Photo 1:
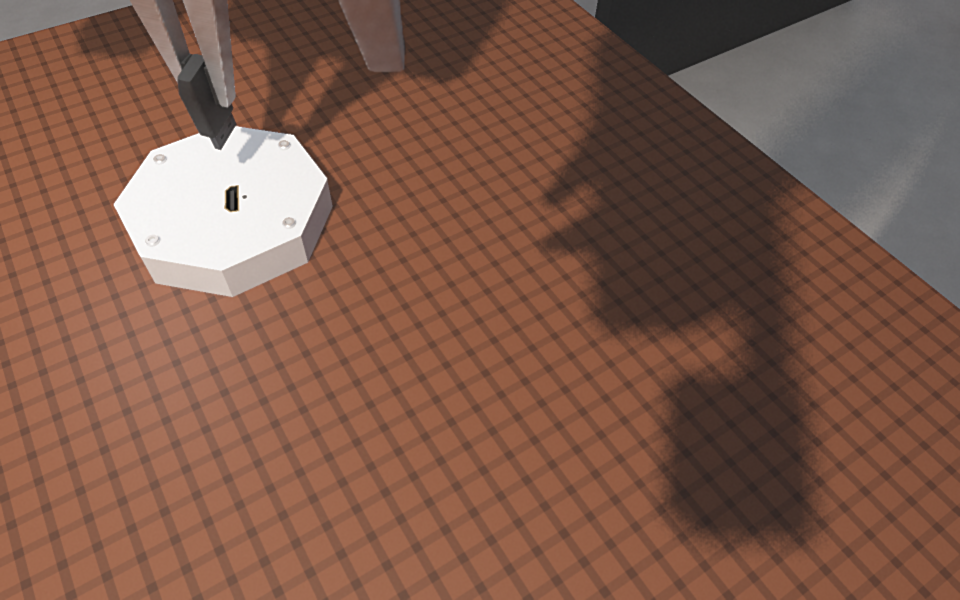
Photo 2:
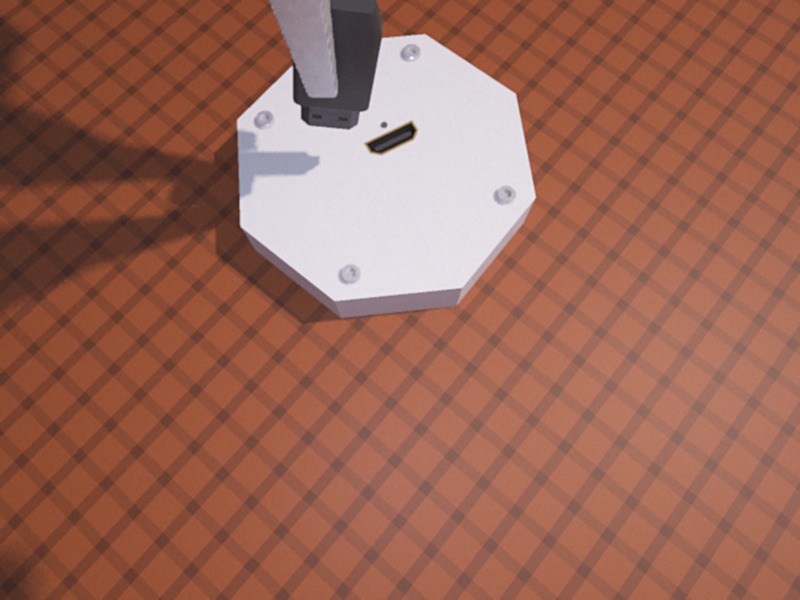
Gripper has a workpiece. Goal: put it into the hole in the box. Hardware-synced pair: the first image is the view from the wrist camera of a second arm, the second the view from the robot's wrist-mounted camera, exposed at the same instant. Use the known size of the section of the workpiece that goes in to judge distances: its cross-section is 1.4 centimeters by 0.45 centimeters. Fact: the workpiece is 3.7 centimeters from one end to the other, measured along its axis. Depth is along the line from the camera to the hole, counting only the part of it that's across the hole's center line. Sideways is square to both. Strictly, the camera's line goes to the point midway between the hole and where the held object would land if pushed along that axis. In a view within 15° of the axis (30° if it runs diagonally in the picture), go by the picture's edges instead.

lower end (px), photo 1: [224, 136]
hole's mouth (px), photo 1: [231, 198]
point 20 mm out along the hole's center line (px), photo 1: [218, 162]
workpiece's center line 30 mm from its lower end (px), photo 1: [198, 82]
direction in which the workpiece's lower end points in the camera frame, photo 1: [-0.01, 0.45, 0.89]
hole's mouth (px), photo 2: [393, 139]
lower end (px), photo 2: [329, 120]
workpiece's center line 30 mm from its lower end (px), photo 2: [337, 28]
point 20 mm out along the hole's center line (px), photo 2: [392, 94]
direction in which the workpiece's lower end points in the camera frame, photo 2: [-0.17, 0.32, 0.93]
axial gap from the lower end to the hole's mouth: 19 mm
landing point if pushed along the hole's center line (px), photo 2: [337, 160]
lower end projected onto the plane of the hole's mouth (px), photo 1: [235, 170]
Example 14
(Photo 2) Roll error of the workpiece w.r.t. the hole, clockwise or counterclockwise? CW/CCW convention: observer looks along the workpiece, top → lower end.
clockwise
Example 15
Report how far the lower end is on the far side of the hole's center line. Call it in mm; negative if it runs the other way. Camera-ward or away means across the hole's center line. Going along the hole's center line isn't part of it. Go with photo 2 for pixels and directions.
-5
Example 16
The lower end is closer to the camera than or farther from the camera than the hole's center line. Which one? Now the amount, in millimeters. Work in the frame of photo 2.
closer, 5 mm
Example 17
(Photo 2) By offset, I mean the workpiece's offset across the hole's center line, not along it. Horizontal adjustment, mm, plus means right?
16 mm
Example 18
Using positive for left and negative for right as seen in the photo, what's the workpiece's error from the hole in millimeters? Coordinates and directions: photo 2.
+16 mm
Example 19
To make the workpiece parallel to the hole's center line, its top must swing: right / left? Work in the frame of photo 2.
left
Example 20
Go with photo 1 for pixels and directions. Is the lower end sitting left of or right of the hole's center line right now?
right
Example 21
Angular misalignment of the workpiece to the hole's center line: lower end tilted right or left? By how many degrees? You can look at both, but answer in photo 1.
right, 5°
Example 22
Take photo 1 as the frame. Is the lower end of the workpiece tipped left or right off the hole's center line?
right
